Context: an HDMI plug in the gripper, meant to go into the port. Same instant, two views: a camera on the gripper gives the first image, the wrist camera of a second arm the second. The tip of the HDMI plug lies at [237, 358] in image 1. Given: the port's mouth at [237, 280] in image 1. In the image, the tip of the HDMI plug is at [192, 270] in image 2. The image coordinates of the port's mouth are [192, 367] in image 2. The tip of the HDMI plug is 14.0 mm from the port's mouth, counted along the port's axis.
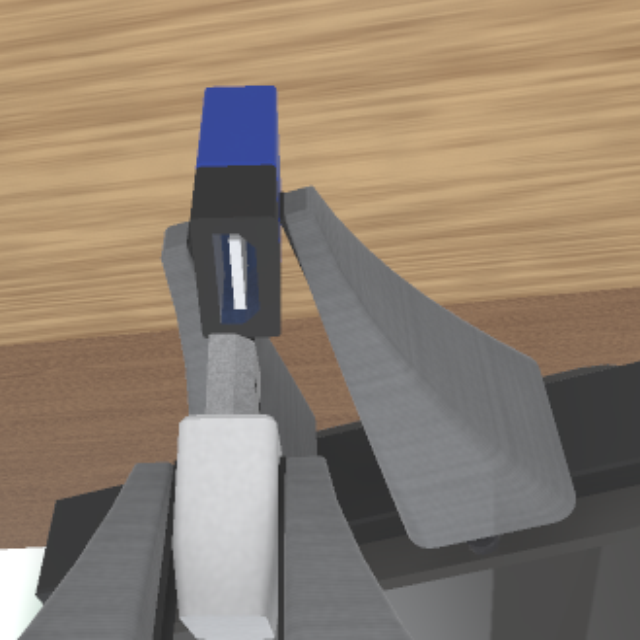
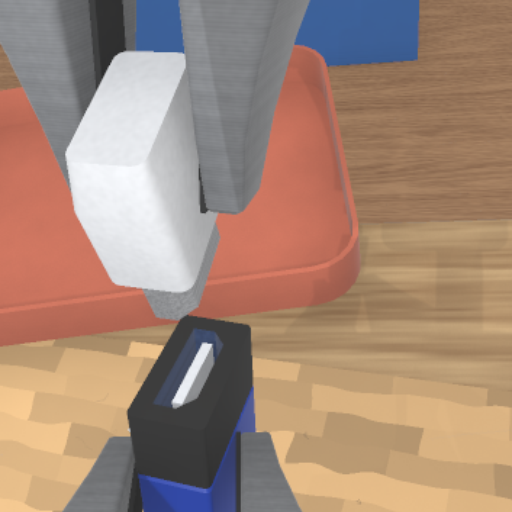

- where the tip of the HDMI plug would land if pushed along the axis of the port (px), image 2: [200, 359]
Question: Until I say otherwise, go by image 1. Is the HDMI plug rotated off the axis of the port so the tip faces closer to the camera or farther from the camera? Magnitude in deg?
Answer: closer, 21°
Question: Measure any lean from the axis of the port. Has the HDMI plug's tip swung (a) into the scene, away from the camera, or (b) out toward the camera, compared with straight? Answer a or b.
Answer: b
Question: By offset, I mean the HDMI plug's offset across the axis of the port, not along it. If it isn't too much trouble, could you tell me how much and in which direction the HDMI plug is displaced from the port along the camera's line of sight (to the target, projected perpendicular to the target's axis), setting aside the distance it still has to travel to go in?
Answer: 1.6 mm toward the camera
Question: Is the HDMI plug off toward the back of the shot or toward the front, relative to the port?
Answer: Toward the front
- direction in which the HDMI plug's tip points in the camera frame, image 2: [0.17, 0.62, 0.77]
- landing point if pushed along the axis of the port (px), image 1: [241, 270]
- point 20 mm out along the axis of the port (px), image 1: [230, 411]
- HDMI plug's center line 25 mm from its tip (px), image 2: [134, 118]
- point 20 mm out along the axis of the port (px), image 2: [178, 232]
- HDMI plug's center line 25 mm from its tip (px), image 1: [230, 608]
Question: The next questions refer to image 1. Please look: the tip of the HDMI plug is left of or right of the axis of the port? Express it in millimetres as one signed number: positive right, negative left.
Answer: +0.4
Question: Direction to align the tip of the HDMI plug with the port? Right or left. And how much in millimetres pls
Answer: left, 0.4 mm
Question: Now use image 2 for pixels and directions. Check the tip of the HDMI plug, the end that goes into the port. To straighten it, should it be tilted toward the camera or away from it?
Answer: Toward the camera
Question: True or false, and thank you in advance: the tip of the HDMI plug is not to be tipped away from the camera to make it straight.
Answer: True
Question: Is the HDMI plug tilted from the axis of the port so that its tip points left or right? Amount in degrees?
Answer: right, 9°
